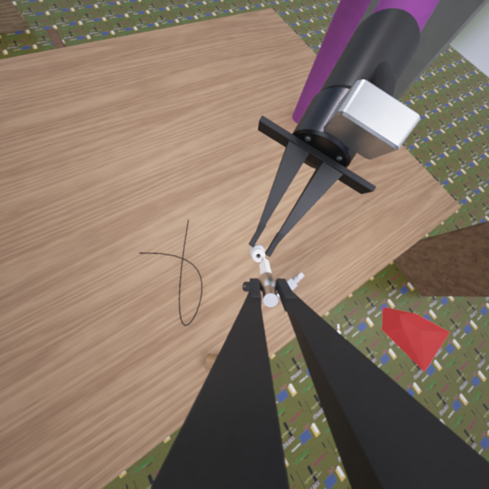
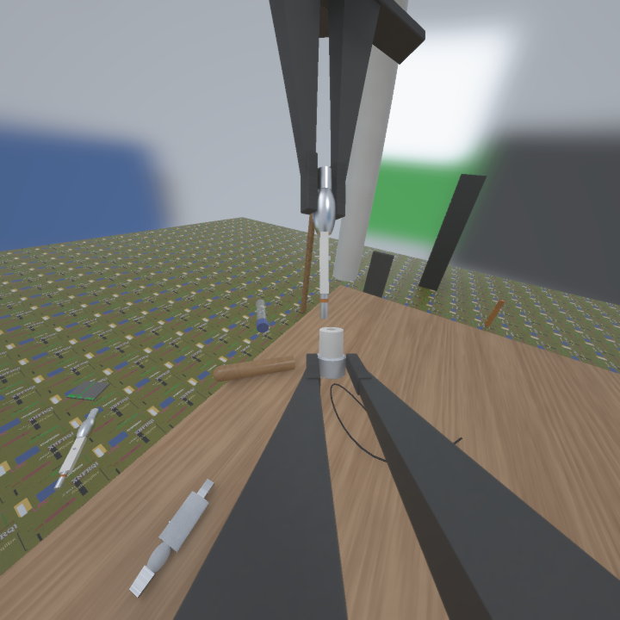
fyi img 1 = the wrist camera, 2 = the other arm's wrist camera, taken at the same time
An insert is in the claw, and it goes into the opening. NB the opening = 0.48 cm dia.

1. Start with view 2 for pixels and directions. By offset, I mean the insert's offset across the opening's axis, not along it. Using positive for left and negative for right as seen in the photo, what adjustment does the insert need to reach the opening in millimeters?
-3.8 mm
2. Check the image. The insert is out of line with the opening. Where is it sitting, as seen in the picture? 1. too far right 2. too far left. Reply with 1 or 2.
2
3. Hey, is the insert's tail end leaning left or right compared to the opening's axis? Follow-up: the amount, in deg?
1° left
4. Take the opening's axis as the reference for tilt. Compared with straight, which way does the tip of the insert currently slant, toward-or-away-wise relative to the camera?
Toward the camera
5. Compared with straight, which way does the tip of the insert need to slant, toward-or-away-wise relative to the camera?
Away from the camera
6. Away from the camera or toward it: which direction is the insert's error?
Toward the camera.
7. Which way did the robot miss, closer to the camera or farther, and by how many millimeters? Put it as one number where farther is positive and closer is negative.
-1.5 mm
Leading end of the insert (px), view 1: [263, 258]
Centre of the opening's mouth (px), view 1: [258, 256]
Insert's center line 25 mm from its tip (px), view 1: [264, 267]
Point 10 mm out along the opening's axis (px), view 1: [259, 258]
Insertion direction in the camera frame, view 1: [0.03, -0.14, 0.99]
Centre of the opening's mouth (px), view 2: [331, 329]
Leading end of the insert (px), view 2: [324, 318]
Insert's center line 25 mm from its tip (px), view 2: [324, 269]
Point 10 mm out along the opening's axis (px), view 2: [331, 310]
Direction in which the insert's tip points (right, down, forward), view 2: [0.00, 1.00, 0.02]
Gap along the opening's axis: 5.7 mm
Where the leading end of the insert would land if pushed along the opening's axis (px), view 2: [324, 329]
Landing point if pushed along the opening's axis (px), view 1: [262, 257]
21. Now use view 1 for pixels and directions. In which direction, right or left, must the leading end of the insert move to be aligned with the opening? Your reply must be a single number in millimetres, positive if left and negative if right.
+3.9
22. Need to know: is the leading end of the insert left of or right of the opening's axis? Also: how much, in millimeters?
3.9 mm right
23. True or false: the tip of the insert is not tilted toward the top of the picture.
False
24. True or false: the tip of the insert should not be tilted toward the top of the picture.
True
